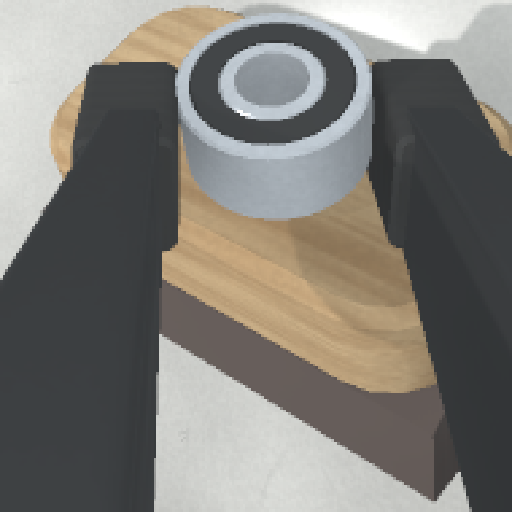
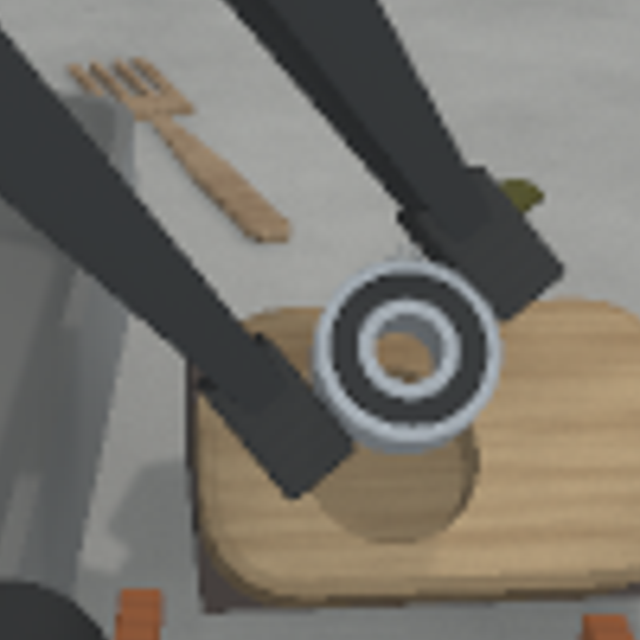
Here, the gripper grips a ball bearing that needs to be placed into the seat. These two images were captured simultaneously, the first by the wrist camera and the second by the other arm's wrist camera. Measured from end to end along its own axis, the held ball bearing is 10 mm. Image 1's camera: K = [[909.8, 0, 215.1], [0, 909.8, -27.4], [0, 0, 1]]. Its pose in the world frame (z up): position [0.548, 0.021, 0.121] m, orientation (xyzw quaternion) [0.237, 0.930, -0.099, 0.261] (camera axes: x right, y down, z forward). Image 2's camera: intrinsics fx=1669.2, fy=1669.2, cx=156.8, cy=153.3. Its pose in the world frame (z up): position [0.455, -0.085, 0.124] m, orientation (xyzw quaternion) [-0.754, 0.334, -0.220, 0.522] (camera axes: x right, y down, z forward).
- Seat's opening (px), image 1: (326, 142)
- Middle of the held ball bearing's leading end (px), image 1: (278, 140)
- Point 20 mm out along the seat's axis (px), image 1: (310, 19)
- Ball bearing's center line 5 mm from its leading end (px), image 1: (274, 109)
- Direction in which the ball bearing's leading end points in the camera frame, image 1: [0.11, 0.77, 0.63]
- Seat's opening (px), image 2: (390, 454)
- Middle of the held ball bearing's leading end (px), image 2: (398, 366)
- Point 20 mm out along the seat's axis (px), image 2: (418, 419)
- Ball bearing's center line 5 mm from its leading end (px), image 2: (403, 356)
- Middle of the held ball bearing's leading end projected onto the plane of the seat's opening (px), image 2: (386, 383)
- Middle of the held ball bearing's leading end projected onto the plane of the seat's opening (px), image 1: (287, 192)
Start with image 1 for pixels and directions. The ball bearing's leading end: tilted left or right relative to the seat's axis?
Left
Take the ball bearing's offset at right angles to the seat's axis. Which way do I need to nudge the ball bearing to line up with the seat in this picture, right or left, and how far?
Right, 5 mm
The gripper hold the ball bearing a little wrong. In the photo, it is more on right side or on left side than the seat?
Left side
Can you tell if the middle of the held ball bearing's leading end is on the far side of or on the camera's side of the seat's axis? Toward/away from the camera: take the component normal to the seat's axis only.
Camera's side
